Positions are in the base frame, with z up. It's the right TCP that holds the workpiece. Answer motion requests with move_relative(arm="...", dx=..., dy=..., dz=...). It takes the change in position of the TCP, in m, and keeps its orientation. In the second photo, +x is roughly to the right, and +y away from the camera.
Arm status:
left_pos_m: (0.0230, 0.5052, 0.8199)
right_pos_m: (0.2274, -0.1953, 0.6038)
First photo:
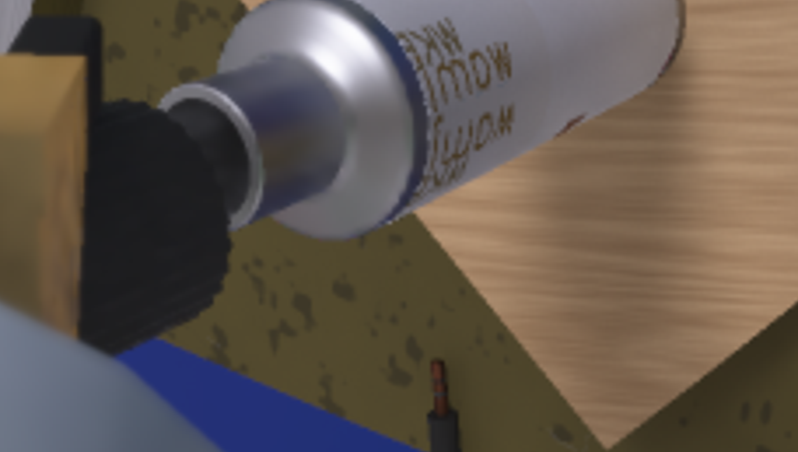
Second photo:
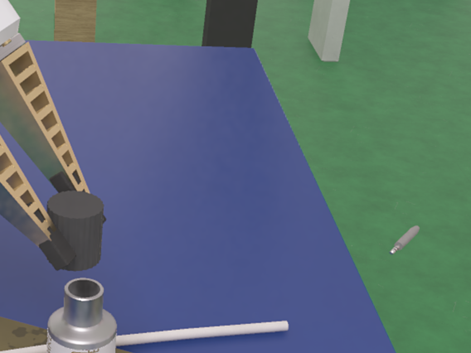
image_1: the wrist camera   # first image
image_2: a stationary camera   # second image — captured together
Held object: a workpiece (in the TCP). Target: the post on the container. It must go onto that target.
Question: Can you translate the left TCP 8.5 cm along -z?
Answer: move_relative(arm="left", dx=0.0000, dy=0.0000, dz=-0.0850)
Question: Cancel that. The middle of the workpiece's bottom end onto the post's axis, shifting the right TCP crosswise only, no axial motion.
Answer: move_relative(arm="right", dx=0.0058, dy=-0.0027, dz=0.0000)
